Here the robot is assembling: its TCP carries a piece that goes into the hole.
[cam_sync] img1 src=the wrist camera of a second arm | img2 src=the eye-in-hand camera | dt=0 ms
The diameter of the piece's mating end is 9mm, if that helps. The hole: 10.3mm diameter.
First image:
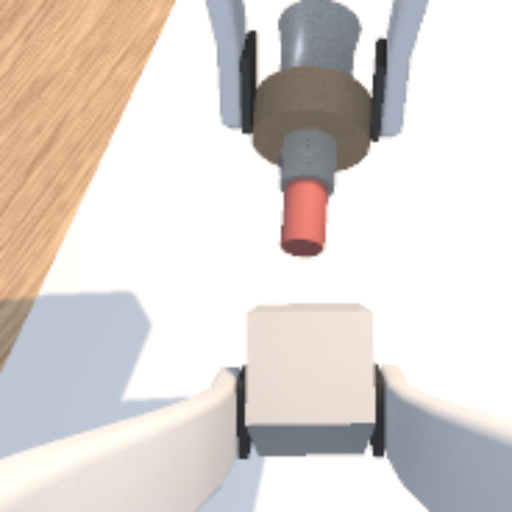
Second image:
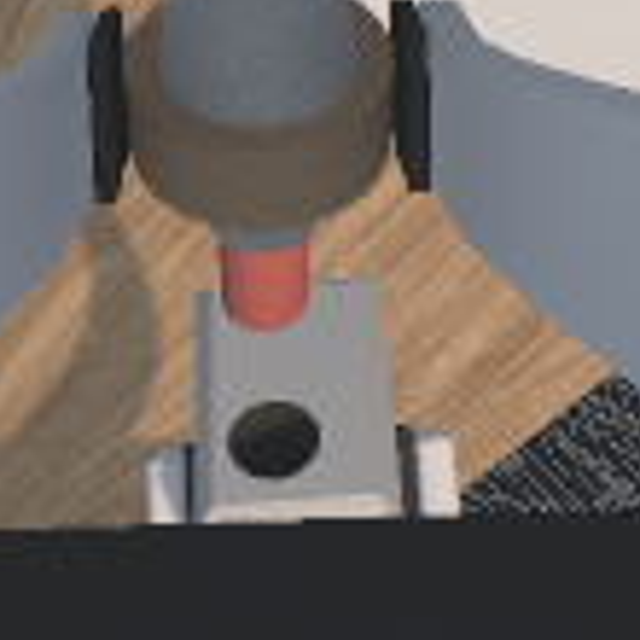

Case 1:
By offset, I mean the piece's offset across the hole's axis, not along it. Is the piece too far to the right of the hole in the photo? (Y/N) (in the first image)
Y

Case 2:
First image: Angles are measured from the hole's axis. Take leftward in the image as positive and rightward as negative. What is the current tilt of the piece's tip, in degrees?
5°

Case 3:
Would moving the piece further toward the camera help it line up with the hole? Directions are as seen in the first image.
Yes
